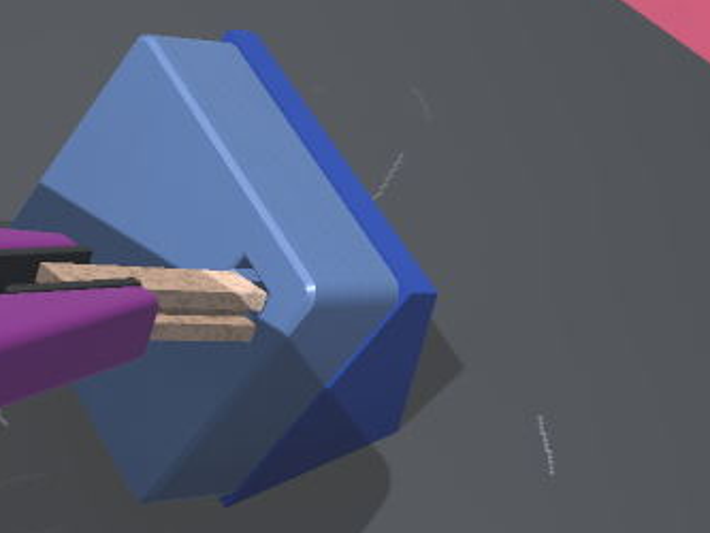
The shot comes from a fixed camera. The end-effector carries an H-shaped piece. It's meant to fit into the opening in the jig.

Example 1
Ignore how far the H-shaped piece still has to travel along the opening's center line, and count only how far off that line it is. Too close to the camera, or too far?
Too close.
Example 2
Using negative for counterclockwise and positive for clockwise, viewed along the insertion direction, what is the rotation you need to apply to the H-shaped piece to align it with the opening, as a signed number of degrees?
+23.7°
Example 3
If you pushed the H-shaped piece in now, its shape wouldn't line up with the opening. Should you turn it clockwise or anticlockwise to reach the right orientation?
Turn it clockwise.
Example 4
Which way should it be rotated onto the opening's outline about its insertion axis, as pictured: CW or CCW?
CW
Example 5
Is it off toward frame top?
No
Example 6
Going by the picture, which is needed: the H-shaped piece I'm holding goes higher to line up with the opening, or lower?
higher
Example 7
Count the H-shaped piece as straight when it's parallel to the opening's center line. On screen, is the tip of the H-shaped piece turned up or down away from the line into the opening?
down
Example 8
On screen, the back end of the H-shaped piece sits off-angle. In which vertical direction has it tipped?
Up
